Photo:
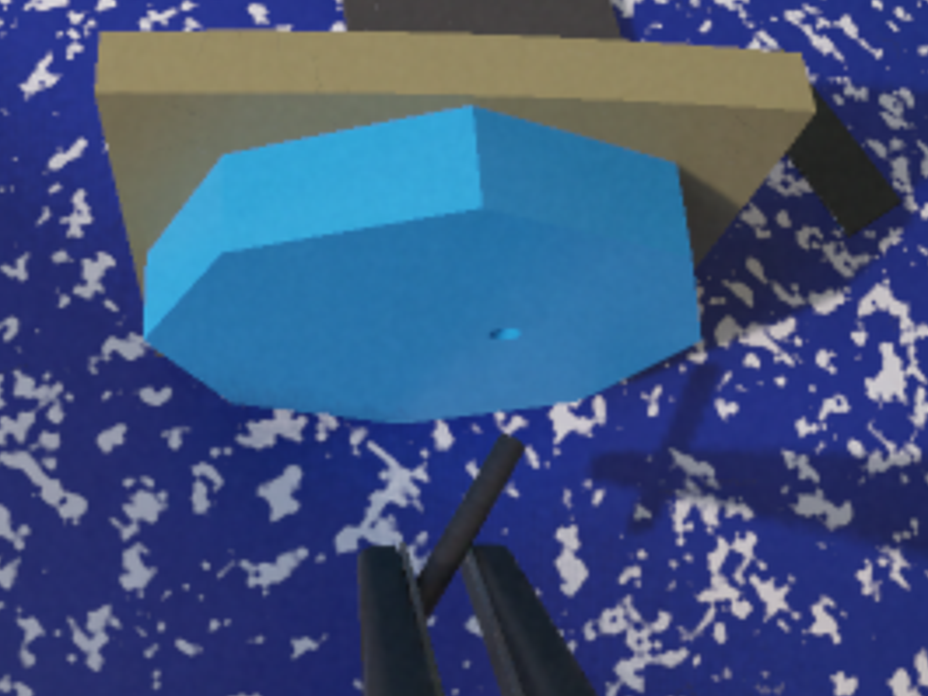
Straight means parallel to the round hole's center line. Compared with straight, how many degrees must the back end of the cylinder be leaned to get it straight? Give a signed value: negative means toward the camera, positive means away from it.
+12°

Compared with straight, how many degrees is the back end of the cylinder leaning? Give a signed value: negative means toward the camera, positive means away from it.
-12°

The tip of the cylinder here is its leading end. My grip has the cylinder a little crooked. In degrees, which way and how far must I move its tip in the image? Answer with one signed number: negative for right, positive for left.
30°

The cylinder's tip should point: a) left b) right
a

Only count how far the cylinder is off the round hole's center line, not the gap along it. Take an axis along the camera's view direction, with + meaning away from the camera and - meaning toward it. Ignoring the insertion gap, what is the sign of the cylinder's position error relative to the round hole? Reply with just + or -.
+

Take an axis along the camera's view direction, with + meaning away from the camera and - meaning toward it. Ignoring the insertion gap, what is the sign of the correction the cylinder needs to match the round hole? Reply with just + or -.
-

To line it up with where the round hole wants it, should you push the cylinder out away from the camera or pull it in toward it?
Pull in
